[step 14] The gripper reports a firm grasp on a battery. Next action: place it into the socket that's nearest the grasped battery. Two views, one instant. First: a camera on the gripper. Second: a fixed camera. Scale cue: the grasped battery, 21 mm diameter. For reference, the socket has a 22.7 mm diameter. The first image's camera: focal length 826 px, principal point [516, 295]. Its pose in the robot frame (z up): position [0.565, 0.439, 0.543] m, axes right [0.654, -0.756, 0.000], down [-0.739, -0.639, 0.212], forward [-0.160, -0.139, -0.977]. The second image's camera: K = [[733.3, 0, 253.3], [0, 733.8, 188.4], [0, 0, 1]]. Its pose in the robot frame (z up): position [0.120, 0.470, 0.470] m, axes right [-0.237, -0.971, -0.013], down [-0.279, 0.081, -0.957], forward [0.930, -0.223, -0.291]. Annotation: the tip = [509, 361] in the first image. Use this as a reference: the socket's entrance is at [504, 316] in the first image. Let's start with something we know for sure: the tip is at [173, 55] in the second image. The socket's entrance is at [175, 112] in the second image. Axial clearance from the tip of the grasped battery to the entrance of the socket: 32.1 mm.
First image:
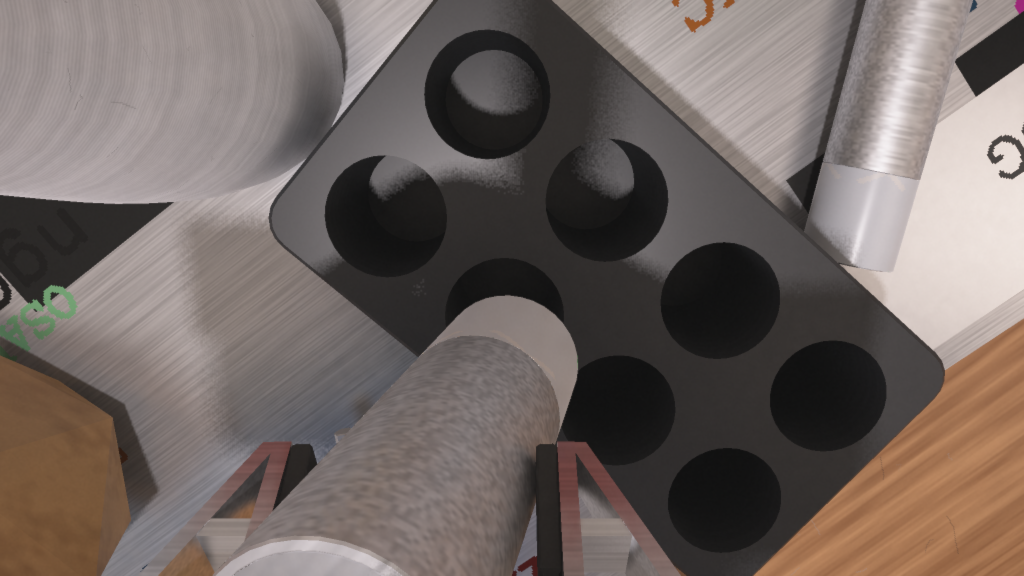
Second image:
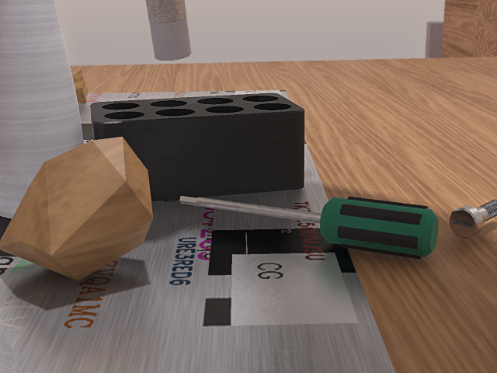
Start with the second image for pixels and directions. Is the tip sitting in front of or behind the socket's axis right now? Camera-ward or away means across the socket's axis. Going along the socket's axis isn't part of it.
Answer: behind
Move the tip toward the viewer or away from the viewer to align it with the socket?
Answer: toward
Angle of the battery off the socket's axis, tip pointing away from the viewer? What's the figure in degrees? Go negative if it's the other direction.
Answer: 9
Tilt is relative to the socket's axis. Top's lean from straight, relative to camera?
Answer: 9° toward the camera.
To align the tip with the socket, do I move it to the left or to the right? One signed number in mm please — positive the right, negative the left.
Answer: 0
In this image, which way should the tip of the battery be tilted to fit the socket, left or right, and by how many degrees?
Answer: Left, 6 degrees
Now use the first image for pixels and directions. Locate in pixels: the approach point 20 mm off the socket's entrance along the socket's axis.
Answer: [502, 345]
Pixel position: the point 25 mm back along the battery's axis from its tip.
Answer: [471, 425]
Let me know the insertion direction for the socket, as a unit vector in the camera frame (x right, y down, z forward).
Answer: [0.00, -0.21, 0.98]
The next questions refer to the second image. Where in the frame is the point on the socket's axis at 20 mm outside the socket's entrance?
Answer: [173, 77]
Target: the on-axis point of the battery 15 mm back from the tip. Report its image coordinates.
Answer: [169, 29]
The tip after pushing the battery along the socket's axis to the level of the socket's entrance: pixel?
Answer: [175, 111]
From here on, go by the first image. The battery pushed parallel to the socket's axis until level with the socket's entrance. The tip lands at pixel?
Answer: [510, 312]
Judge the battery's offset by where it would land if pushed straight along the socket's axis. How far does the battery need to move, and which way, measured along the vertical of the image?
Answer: 1 mm toward the bottom
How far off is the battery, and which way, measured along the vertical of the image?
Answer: 1 mm toward the top
